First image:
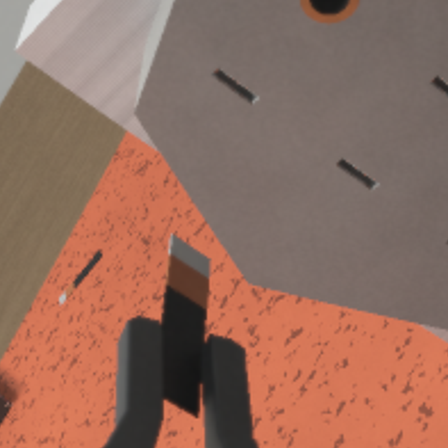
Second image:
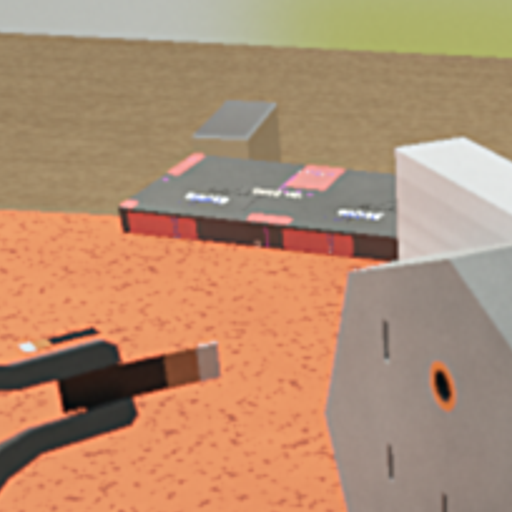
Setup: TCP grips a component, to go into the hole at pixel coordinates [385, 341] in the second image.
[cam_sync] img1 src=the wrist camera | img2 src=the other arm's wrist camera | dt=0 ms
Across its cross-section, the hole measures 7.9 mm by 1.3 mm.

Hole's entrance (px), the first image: (235, 86)
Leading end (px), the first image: (190, 247)
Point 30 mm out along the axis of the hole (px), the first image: (229, 213)
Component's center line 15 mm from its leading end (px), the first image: (183, 324)
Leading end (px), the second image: (219, 359)
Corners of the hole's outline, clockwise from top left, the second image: (383, 320), (386, 323), (387, 361), (384, 358)
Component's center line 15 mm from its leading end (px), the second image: (138, 378)
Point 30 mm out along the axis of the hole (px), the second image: (234, 376)
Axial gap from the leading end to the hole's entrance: 0.0293 m
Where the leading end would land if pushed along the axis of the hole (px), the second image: (364, 326)
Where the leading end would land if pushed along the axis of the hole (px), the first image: (201, 122)
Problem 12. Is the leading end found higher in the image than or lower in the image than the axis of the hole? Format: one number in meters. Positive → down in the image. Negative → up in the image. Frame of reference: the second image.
-0.0036
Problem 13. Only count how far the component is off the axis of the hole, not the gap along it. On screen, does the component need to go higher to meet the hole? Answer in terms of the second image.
No
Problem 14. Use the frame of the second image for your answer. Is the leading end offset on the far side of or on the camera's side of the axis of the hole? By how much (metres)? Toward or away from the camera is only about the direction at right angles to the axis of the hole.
0.0081 m to the far side
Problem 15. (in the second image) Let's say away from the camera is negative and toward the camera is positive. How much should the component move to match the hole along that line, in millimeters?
+8.1 mm
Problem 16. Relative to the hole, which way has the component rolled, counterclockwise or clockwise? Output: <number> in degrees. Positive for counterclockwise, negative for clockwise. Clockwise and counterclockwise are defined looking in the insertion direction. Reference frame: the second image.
-1
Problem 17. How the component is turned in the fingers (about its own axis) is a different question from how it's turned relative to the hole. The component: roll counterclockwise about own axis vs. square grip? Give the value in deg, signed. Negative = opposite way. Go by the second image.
-21
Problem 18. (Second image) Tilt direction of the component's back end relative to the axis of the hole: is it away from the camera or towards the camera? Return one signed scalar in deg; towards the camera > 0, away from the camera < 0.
0
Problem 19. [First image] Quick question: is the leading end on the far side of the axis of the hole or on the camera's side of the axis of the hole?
Far side
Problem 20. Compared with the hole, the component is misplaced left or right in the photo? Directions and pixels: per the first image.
Left
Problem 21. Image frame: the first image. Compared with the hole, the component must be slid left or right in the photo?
Right
